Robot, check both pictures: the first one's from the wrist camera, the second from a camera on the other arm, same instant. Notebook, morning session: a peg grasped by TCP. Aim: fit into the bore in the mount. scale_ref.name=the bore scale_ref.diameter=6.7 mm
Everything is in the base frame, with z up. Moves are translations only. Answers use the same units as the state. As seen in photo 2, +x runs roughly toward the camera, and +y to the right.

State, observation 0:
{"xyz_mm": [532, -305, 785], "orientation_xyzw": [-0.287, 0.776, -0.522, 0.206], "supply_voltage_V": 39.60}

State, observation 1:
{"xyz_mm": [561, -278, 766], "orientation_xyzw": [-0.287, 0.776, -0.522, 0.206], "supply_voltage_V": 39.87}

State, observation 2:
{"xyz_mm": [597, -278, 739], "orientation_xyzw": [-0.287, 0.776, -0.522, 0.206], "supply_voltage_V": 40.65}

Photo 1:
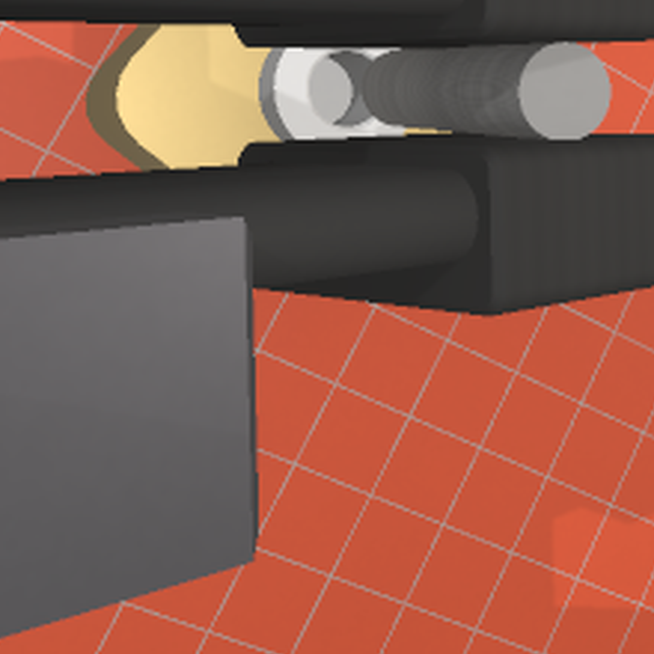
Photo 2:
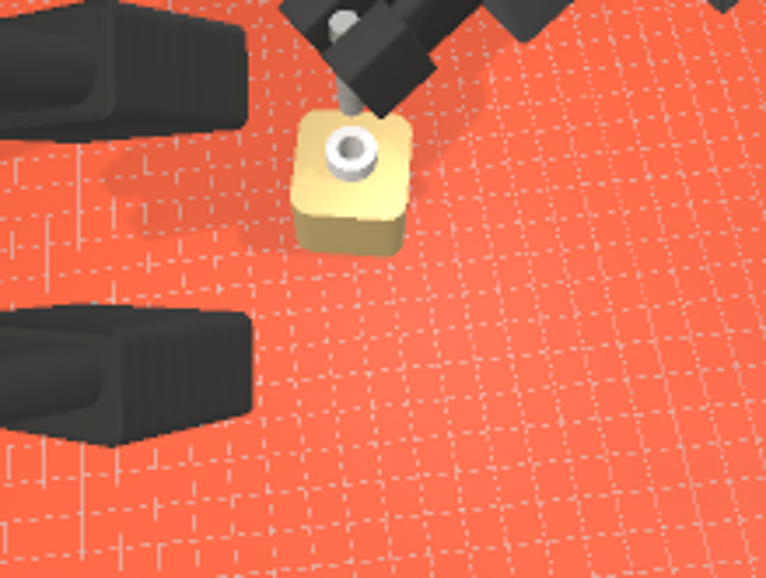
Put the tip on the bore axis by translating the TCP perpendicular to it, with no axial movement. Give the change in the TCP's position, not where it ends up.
[1, 0, 0]
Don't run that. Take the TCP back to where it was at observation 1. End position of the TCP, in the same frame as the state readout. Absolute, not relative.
[561, -278, 766]
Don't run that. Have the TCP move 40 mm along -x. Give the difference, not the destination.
[-40, 0, 0]
